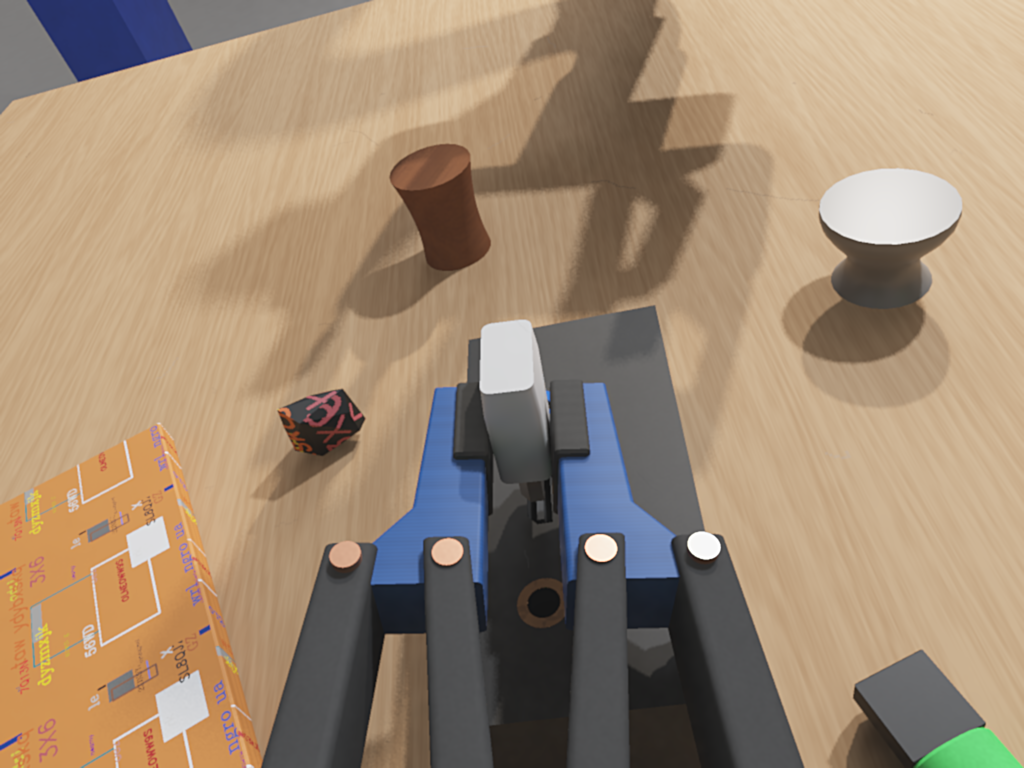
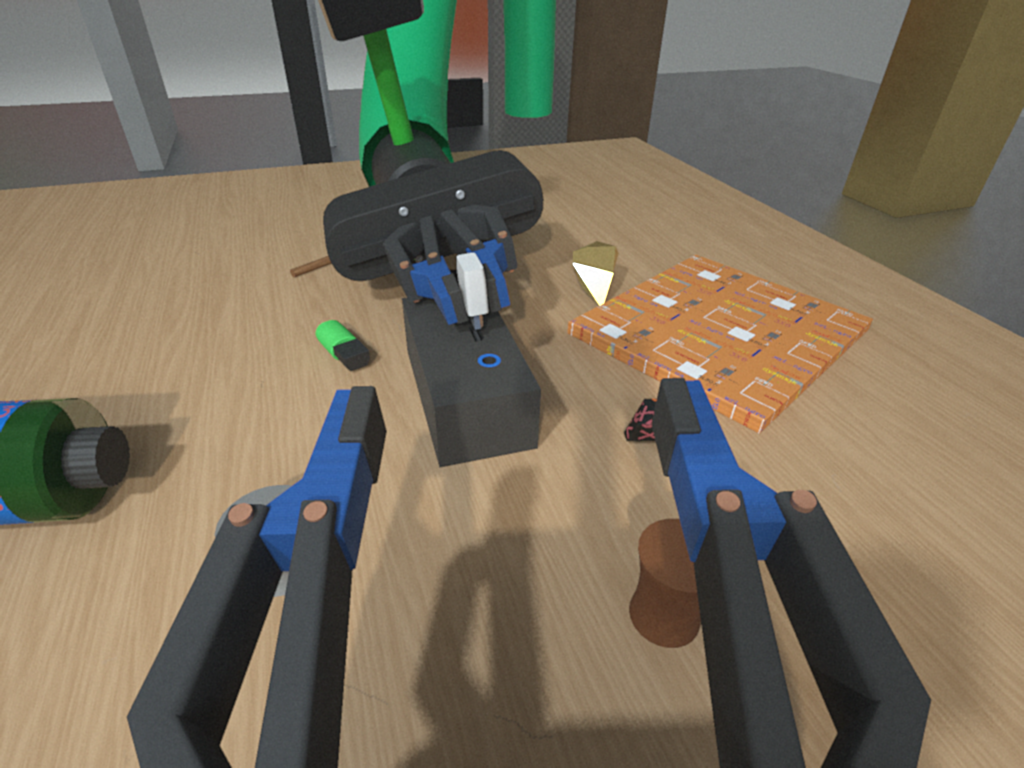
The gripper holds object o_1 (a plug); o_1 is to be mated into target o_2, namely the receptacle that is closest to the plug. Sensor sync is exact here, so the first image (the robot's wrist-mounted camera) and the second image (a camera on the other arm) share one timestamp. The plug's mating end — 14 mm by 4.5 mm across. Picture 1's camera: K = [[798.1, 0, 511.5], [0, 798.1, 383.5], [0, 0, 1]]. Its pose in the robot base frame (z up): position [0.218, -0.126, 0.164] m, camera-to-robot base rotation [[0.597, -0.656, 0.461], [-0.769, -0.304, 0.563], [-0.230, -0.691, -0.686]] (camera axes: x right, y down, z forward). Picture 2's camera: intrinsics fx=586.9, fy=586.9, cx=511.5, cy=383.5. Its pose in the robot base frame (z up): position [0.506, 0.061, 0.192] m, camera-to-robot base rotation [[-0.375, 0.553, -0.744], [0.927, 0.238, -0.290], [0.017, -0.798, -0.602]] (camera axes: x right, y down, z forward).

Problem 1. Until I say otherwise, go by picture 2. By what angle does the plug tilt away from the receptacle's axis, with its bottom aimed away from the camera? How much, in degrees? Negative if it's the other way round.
1
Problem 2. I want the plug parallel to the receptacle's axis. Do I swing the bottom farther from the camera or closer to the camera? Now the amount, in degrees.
Closer, 1 degree
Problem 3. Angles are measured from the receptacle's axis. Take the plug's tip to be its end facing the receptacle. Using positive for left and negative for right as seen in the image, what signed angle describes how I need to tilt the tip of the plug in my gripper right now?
4°
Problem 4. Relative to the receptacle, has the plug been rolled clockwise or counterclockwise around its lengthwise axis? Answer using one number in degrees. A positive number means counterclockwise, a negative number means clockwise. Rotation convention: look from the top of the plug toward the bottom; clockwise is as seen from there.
0
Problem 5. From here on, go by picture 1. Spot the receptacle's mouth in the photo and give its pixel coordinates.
[538, 494]
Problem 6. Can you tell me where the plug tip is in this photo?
[532, 473]
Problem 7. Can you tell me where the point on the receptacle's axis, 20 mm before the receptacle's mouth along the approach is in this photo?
[516, 430]
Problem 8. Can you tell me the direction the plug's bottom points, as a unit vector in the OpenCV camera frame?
[0.15, 0.70, 0.69]
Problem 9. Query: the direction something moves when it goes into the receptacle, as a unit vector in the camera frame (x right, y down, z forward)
[0.23, 0.69, 0.69]
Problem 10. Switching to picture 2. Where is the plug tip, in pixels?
[476, 321]
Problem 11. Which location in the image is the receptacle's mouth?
[476, 333]
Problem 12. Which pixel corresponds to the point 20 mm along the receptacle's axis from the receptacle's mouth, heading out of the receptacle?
[475, 297]
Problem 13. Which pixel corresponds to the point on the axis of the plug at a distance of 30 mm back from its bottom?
[470, 266]
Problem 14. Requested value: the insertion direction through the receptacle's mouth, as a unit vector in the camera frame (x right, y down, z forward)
[-0.02, 0.80, 0.60]
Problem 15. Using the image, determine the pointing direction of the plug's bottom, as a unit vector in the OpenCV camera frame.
[0.06, 0.78, 0.62]
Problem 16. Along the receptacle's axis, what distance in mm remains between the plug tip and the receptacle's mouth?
7 mm
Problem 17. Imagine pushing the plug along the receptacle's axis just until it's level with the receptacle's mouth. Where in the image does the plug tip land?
[476, 333]
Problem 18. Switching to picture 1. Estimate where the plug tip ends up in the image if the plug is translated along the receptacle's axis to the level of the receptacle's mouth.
[539, 494]
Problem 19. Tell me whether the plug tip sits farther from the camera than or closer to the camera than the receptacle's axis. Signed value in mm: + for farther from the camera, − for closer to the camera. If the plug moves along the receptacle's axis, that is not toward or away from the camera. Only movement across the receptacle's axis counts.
0
